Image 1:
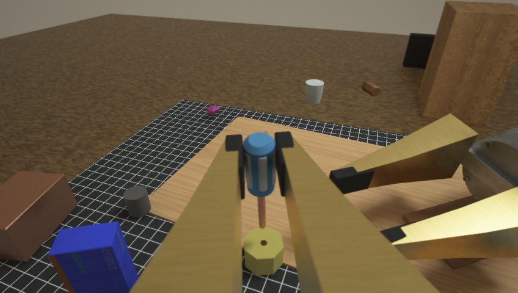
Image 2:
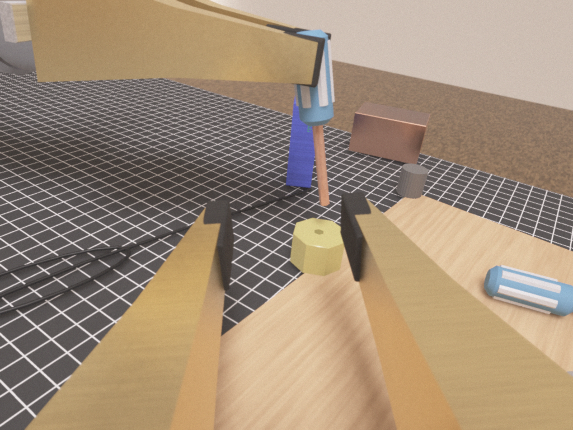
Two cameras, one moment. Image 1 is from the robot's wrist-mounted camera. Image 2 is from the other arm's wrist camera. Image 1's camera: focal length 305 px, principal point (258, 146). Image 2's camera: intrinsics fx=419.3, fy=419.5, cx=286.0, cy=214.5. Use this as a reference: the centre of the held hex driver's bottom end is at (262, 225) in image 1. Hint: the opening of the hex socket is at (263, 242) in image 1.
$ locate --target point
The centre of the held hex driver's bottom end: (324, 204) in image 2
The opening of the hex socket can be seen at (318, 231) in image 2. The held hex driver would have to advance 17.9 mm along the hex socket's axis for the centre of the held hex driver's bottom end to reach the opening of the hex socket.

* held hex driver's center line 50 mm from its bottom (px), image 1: (260, 184)
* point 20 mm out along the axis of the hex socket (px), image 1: (263, 224)
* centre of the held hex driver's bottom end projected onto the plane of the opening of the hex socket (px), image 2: (320, 231)
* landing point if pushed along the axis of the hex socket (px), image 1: (262, 242)

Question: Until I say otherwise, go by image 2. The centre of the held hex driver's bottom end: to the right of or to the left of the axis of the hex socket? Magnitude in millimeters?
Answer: right, 1 mm

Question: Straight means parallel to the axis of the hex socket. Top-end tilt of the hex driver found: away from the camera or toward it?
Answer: The top end is tilted 3° away from the camera.

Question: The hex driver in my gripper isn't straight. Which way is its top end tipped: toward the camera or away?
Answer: Away from the camera.

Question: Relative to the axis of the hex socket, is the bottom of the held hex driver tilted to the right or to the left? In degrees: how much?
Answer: right, 13 deg

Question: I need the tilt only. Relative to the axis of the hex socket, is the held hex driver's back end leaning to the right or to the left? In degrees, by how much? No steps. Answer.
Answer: left, 13 deg

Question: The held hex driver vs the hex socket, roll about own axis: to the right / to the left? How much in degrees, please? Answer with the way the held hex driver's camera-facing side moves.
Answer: Unclear from this view: somewhere between 0 deg and 33 deg right. I'd look again from closer, or from another side.
